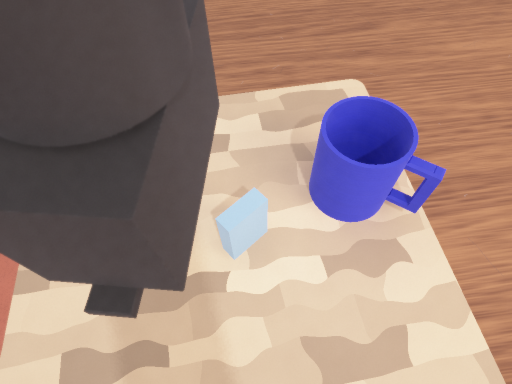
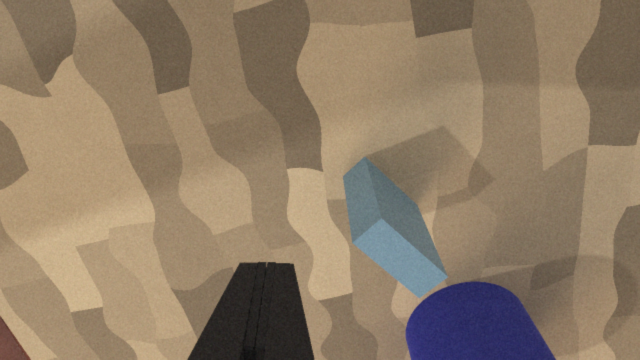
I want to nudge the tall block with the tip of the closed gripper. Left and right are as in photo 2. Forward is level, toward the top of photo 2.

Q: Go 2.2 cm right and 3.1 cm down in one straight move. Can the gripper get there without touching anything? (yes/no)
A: yes
